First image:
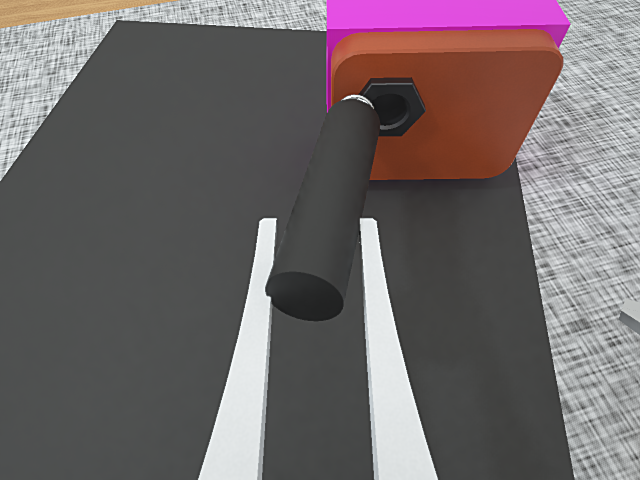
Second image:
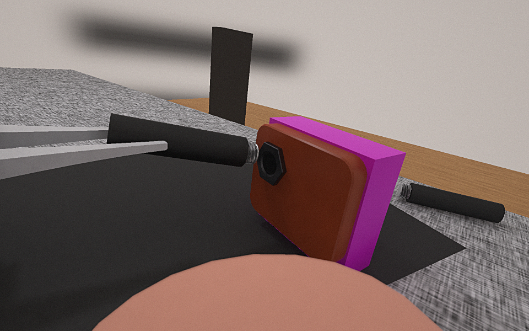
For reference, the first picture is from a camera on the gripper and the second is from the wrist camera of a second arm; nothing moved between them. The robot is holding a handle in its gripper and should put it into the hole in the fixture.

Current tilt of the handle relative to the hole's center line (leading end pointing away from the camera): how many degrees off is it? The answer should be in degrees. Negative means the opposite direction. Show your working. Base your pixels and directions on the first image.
Leading end at (355,112)
50 mm back along its center line: (334,187)
If it were straight, that would be at (363,209)
The difference has a component of 20.8 px towards the camera
At about 1.87 px/mm, that's 20.8 / 1.87 = 11.1 mm
Its rear end leans asin(11.1 / 50) = 13° that way, so its leading end points away from the camera
=> 13
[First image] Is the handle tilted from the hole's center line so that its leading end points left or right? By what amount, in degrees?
right, 9 degrees
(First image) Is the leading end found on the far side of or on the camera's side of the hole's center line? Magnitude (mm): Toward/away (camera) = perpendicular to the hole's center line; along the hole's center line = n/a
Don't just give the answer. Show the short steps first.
The first image: leading end at (355,112), hole at (387,112)
The second image: leading end at (254,153), hole at (268,163)
Let g be the gap along the axis, d the offset away from the first image's camera, and s the offset to the right in the first image
s ≈ -13.0 mm
In the first image it looks -2.5 mm out along the axis: 0.65 g + 0.76 d + 0.04 s = -2.5
In the second image it looks -9.0 mm across the axis (down is positive): 0.95 d + 0.3 s = -9.0
Solving: g = 3.2 mm, d = -5.4 mm
=> camera's side, 5.4 mm
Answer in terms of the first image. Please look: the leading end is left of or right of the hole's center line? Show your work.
Leading end at (355,112), hole at (387,112)
Gap along the axis ≈ 3.1 mm
Pushed straight in, it lands at (355,106)
Its miss has a component of 31.6 px left
Scale that way ≈ 2.43 px/mm
Offset = 31.6 / 2.43 = 13.0 mm
=> left
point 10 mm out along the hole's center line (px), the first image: (390,128)
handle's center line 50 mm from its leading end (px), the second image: (186,143)
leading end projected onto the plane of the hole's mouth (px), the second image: (257,153)
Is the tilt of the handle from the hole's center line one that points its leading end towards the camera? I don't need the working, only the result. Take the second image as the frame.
yes
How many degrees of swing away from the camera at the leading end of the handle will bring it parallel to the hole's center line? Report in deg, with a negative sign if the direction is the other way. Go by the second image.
6
